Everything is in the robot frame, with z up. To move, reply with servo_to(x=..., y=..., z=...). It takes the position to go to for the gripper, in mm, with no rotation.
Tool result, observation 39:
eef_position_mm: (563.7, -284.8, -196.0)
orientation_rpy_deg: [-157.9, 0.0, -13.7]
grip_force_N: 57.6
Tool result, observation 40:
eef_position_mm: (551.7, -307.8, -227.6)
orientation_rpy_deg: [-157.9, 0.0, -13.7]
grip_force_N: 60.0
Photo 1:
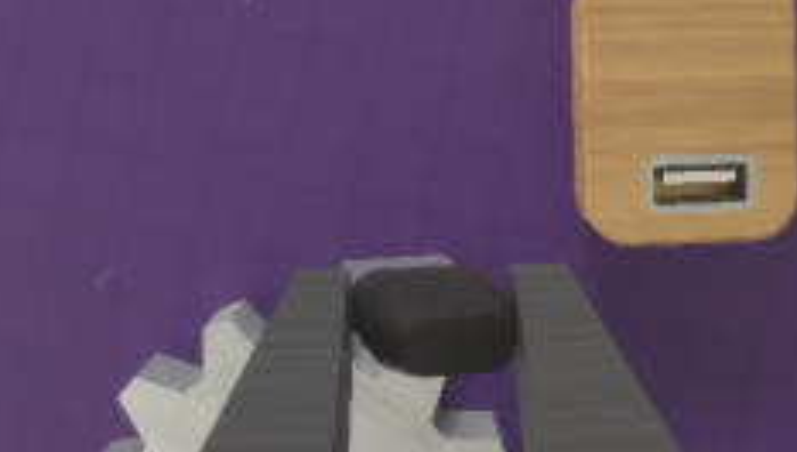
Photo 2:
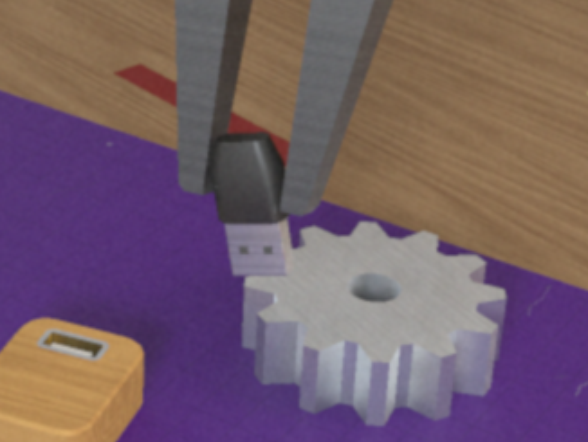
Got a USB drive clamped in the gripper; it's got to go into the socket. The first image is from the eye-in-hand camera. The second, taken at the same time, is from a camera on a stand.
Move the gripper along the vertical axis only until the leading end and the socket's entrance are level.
servo_to(x=551.7, y=-307.8, z=-252.3)
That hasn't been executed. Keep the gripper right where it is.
servo_to(x=551.7, y=-307.8, z=-227.6)
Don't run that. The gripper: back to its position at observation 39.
servo_to(x=563.7, y=-284.8, z=-196.0)
